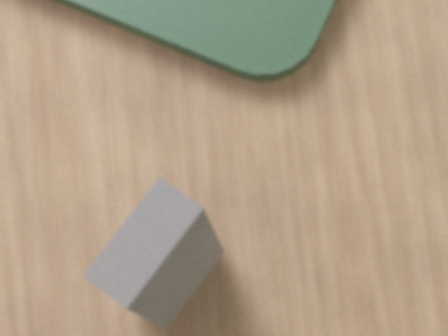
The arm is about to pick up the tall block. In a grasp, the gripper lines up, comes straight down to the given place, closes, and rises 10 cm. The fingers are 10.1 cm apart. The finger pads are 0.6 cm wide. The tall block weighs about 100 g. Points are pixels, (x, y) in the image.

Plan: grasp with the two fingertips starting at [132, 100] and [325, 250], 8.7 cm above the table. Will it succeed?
No
